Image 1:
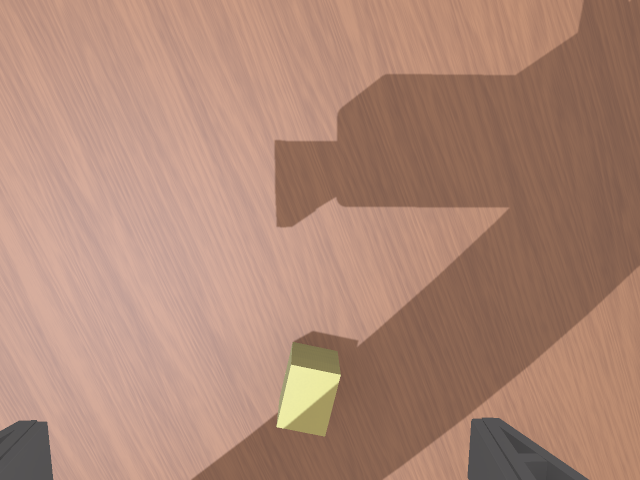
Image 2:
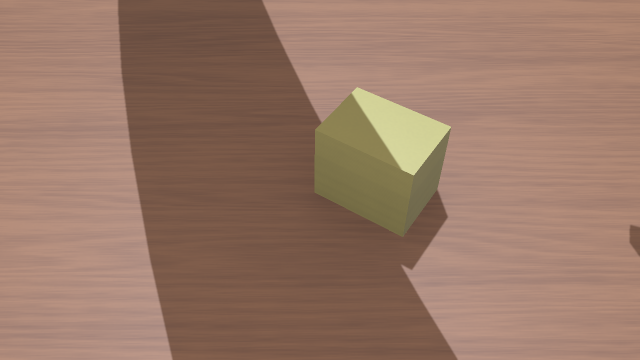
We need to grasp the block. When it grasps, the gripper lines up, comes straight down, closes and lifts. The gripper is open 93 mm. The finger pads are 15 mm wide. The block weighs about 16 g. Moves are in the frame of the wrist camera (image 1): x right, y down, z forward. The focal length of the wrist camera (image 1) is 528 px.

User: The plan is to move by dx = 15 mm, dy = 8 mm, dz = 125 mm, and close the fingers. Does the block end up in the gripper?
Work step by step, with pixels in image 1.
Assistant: Open fingertips: (222, 360) and (425, 359)
Their height above the table: 14 mm
Way in: clear.
The fingers overlap it by 12 mm from their tips.
Width at the pads: 23 mm
Once gripped, the pads press on it about 10° from head-on.
Weight: about 16 g
Center of mass: (308, 387), 13 mm horizontally from the middle of where it's gripped
The pads can hold that.
Answer: Yes
